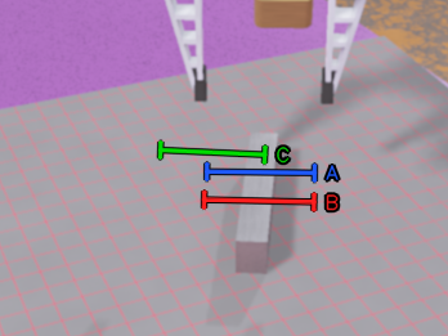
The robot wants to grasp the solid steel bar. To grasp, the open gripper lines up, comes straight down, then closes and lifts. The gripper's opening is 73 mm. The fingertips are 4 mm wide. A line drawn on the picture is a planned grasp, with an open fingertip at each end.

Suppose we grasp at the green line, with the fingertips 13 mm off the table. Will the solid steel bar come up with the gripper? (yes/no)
no
